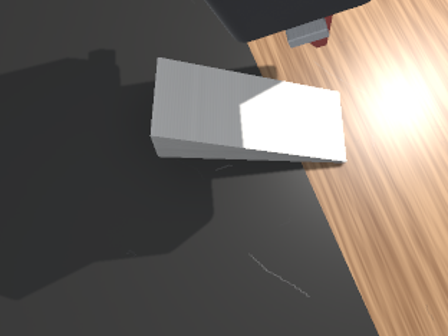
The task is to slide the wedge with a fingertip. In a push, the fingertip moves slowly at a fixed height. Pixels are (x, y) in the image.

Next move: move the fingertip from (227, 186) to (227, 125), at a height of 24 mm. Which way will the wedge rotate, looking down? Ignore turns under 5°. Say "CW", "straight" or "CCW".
straight
